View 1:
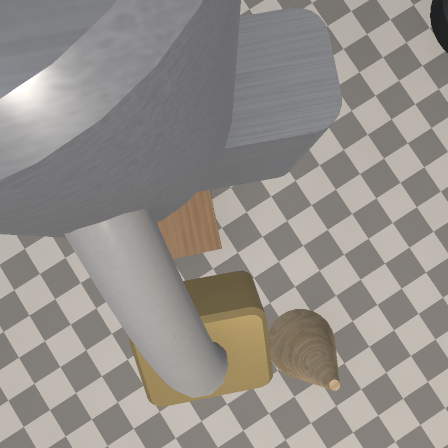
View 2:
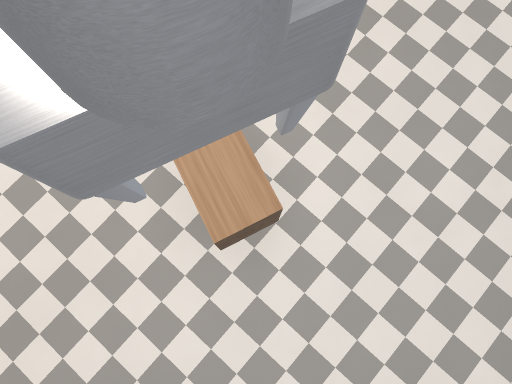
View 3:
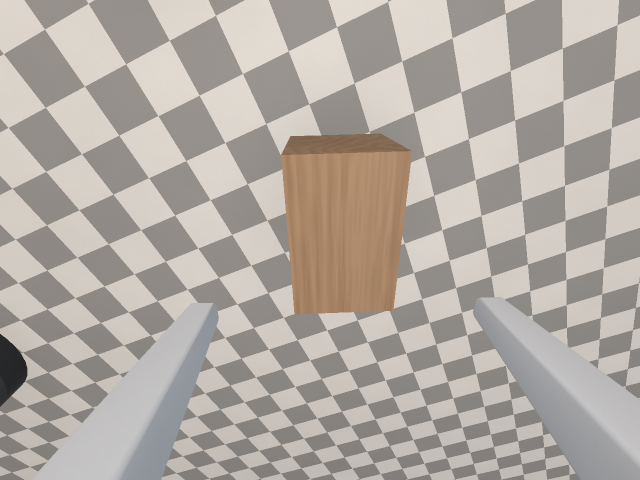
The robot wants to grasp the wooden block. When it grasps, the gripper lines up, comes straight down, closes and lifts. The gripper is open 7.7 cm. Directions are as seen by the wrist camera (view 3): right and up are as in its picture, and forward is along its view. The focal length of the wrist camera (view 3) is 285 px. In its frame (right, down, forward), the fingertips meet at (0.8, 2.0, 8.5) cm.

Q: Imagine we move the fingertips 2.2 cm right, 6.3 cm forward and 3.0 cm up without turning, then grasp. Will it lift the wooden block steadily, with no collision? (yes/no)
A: no

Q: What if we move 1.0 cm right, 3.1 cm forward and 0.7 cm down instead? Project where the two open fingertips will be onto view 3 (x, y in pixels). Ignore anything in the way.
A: (269, 309) and (458, 305)

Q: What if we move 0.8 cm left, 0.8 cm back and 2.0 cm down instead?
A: (177, 393) and (463, 386)
